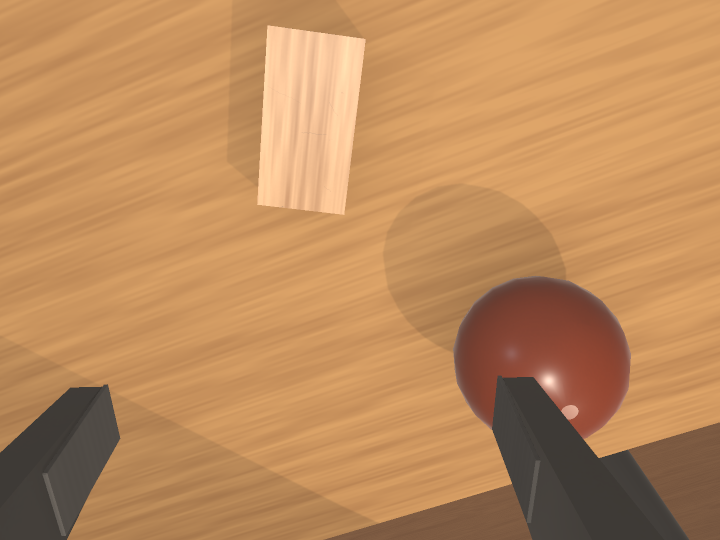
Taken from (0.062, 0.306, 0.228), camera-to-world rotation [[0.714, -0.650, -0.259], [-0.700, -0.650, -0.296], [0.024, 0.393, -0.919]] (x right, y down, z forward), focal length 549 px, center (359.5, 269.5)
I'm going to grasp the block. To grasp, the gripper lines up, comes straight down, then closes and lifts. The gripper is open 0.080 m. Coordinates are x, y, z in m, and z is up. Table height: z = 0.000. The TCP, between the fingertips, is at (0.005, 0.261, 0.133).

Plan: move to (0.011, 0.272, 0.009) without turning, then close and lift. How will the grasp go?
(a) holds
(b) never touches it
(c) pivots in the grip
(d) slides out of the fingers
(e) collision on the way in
a

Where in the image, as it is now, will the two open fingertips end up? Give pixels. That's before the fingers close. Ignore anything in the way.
(217, 195) and (412, 192)
